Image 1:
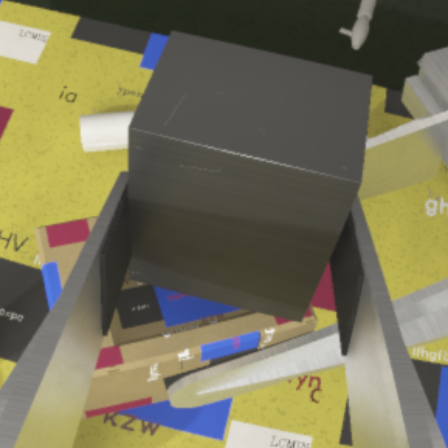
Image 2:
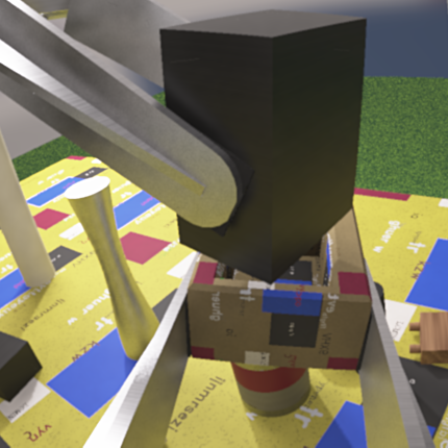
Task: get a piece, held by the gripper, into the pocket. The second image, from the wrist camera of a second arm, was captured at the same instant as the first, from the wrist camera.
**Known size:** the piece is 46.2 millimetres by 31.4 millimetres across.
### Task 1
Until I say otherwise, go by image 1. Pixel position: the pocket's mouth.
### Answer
(188, 271)
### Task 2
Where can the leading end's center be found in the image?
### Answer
(228, 253)
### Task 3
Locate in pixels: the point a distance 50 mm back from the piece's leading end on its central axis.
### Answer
(253, 130)
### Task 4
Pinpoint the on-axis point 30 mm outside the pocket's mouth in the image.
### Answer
(192, 207)
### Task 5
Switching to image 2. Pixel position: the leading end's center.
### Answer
(271, 225)
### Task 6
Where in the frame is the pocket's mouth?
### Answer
(280, 234)
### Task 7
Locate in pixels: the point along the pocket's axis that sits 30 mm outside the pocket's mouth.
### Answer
(286, 148)
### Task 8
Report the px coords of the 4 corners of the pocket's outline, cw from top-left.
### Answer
(239, 198), (326, 203), (333, 282), (221, 274)
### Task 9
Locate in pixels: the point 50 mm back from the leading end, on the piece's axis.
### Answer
(272, 56)
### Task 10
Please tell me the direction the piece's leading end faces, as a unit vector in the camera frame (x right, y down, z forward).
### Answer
[0.02, 0.88, 0.48]
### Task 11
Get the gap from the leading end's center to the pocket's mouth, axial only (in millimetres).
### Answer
9.4 mm
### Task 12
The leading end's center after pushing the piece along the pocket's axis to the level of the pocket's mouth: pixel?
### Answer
(270, 251)
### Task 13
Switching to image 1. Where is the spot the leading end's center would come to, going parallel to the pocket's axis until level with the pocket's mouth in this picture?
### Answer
(225, 271)
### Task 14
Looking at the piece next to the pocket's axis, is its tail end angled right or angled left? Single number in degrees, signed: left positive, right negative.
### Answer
-2.0
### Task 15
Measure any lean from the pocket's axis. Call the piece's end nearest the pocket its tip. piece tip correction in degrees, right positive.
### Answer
2.0
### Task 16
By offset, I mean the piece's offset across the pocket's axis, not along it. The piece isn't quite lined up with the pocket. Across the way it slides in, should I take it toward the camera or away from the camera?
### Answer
toward
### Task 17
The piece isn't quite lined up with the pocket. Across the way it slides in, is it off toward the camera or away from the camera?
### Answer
away
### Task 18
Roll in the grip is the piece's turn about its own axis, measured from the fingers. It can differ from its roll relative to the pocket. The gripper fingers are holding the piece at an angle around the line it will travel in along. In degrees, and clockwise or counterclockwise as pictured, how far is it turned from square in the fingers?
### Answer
8.7 degrees, clockwise
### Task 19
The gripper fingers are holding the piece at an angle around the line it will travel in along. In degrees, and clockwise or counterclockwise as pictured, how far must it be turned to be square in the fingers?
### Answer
8.7 degrees, counterclockwise
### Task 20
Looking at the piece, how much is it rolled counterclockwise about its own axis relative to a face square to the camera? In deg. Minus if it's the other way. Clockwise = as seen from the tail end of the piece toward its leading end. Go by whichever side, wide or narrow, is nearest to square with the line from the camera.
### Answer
-3.0
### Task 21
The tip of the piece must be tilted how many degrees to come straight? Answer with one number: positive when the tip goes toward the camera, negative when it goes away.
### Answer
+1.6°
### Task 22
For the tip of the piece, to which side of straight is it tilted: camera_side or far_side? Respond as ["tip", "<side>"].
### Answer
["tip", "far_side"]
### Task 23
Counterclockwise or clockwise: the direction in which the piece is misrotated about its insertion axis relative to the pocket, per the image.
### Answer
clockwise
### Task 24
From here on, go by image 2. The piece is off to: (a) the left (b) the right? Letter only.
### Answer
a
